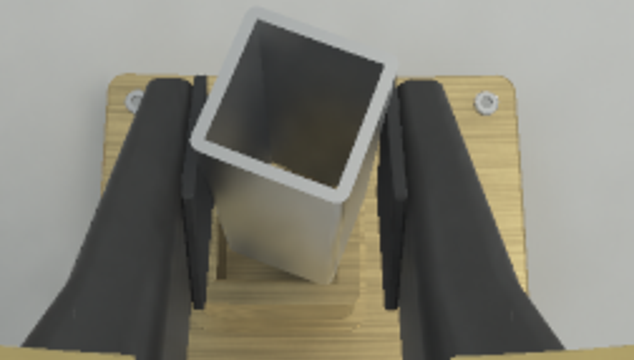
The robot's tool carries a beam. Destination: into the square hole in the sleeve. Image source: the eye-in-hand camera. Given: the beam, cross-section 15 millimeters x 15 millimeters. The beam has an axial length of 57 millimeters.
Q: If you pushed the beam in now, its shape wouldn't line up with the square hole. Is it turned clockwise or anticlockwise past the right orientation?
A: It's turned clockwise past it.

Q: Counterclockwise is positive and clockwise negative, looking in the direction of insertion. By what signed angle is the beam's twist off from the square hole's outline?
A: -21°

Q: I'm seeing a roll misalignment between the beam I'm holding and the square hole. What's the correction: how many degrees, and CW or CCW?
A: 21° CCW

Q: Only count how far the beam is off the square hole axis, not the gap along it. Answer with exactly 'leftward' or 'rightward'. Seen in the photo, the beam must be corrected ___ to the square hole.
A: leftward

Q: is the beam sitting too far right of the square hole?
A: yes

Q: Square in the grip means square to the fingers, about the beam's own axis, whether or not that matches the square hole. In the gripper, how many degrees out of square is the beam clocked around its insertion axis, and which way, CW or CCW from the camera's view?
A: 21° CW

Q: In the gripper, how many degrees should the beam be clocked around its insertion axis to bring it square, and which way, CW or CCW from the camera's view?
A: 21° CCW

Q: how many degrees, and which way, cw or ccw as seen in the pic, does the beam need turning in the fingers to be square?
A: 21° ccw
